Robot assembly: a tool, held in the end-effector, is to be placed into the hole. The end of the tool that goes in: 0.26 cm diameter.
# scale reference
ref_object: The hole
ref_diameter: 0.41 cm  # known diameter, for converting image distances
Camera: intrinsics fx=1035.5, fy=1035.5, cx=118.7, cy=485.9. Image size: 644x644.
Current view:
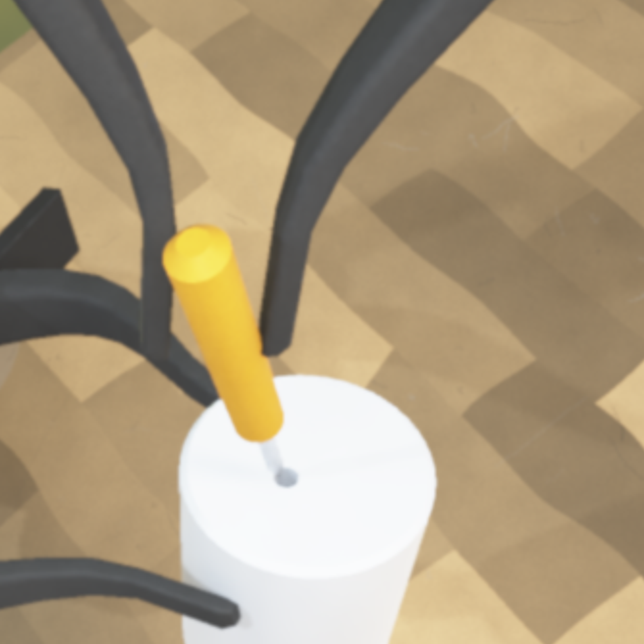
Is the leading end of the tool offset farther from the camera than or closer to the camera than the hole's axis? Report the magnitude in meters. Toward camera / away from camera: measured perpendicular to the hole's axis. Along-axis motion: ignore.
Closer, 0.0002 m
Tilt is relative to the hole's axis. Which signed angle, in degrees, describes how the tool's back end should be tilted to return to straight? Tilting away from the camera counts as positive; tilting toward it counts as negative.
+14.5°
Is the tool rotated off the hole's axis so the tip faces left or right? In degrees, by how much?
Right, 10.6 deg
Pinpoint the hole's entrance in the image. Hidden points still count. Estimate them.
(286, 477)
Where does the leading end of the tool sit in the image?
(279, 475)
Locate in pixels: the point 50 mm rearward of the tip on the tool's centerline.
(213, 296)
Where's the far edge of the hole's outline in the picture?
(287, 467)
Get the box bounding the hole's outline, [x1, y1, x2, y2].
[272, 466, 299, 488]
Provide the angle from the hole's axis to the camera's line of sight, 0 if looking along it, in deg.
36.8 deg
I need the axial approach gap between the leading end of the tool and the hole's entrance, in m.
0.0007 m
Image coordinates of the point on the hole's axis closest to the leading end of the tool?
(286, 474)
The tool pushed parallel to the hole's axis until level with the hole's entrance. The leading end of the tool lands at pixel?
(279, 477)
